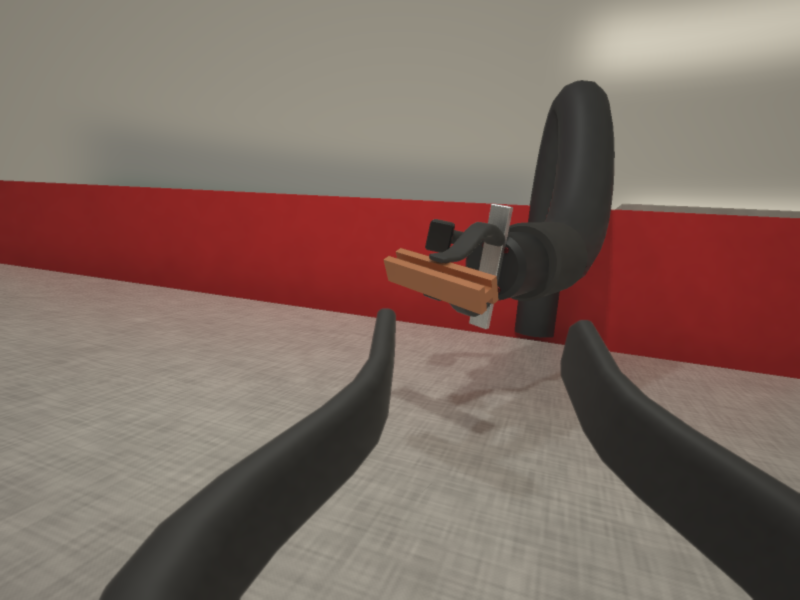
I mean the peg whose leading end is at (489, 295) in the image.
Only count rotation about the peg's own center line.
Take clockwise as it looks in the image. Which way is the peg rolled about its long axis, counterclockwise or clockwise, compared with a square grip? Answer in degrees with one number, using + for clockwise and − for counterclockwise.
-25
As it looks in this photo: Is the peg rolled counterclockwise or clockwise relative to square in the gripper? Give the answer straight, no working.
counterclockwise
